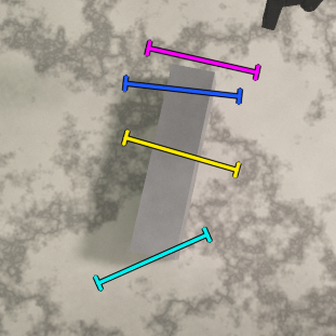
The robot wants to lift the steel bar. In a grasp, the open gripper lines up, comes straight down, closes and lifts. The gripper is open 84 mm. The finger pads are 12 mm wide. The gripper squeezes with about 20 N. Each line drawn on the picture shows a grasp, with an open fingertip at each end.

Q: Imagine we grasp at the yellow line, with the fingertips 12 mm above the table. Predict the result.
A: It's held firmly, and lifts cleanly.
